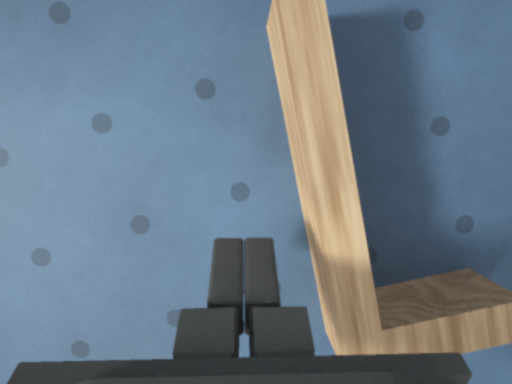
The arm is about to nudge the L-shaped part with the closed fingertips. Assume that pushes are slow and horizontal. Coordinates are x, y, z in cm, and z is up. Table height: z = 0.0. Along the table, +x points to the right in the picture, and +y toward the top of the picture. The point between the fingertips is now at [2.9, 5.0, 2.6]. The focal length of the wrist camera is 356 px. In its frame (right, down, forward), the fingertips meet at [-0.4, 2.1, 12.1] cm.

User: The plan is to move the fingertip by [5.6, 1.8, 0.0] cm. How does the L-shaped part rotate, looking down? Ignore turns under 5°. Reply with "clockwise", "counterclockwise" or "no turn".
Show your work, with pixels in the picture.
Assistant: The push goes from [243, 253] to [407, 200].
In the picture, it goes mostly right.
The center of mass is at [356, 226]. Projected to the push's height, it's at [365, 232].
The push's line passes above the center of mass.
Pushing right, above the center of mass, turns it clockwise.
Answer: clockwise

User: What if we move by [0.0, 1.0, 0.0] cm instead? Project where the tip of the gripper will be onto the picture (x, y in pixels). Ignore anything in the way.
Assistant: [243, 224]

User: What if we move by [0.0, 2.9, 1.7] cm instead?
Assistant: [241, 172]

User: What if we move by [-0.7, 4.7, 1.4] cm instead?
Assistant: [219, 107]

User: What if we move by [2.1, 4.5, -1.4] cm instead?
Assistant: [301, 122]

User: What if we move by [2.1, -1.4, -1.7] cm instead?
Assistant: [296, 274]

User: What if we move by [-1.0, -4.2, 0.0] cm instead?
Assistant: [214, 368]
